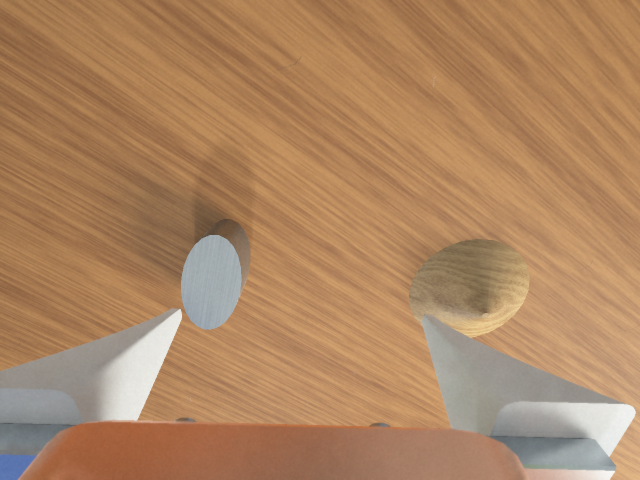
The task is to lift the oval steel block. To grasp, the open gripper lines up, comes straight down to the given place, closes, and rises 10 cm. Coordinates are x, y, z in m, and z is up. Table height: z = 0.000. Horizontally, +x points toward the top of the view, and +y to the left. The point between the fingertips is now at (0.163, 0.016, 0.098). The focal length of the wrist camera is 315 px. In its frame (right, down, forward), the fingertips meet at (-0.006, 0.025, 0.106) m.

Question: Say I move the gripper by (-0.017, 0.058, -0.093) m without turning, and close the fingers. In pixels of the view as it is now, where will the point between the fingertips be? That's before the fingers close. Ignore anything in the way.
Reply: (220, 243)

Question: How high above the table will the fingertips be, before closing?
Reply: 0.005 m

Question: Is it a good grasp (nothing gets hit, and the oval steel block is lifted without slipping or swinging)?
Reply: Yes
